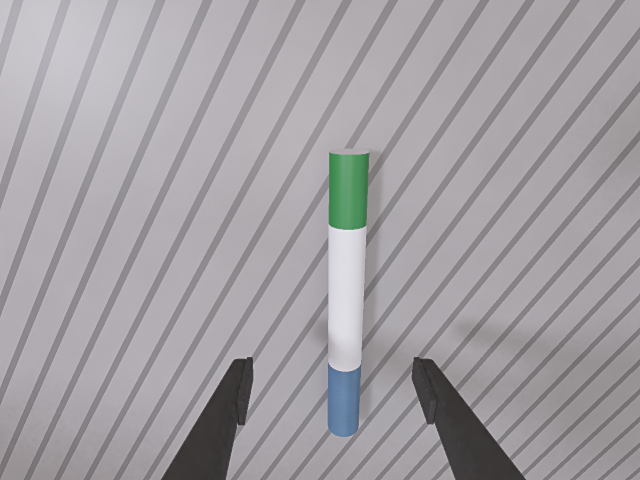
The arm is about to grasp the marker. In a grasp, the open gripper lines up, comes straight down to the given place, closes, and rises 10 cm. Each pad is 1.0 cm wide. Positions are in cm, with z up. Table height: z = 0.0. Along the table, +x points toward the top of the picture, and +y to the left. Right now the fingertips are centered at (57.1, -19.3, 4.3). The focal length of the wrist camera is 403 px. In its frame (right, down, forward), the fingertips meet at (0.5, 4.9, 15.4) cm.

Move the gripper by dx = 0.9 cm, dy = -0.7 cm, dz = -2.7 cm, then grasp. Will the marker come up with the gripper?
No

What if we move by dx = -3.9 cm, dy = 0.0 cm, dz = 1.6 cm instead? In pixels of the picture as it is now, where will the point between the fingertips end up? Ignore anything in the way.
(334, 478)

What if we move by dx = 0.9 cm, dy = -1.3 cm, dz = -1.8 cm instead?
(361, 321)
